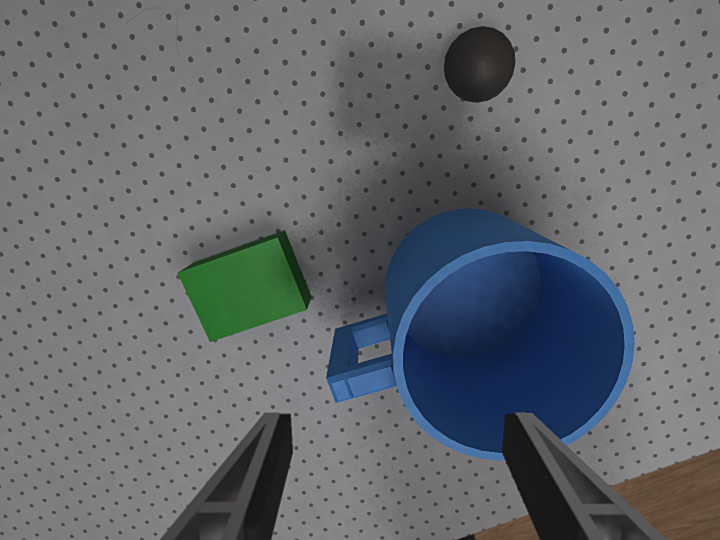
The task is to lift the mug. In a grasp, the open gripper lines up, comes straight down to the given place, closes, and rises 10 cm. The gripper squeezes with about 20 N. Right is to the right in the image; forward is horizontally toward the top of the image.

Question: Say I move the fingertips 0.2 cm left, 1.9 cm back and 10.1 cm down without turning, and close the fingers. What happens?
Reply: It's held firmly, and lifts cleanly.
